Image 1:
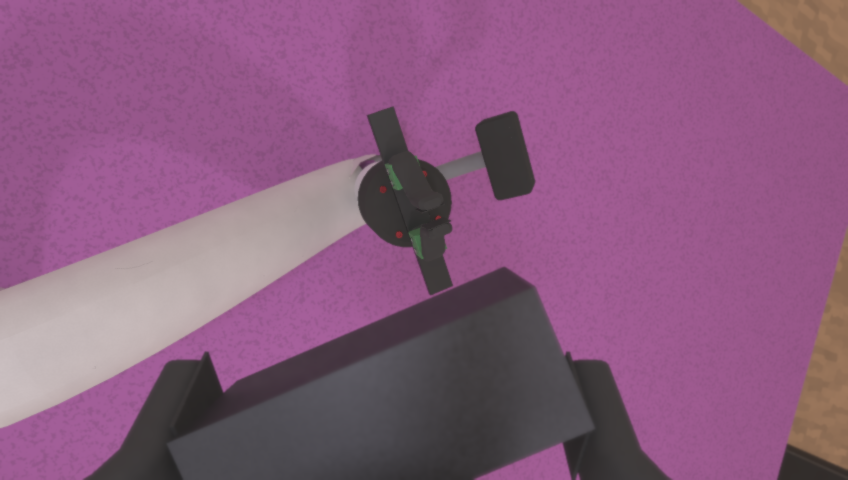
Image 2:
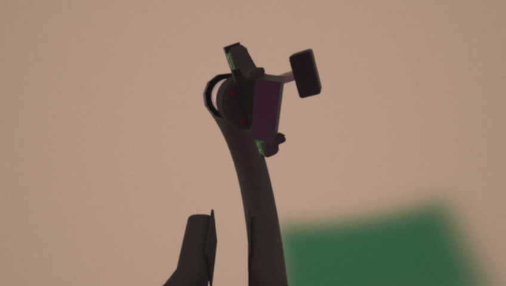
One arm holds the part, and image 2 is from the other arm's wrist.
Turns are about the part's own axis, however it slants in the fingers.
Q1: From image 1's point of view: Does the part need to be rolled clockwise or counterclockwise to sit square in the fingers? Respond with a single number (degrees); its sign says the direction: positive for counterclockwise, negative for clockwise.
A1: -23
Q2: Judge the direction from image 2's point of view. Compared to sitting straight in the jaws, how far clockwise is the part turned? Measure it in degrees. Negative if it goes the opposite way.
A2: +23
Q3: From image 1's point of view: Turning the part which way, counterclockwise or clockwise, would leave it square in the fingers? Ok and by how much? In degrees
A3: 23° clockwise
